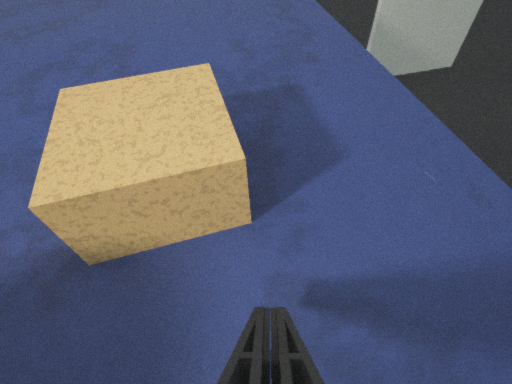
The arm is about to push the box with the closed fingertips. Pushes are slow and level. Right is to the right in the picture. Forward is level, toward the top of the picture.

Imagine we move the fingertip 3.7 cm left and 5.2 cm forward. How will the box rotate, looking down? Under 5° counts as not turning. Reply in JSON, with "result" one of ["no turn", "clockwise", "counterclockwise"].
{"result": "no turn"}
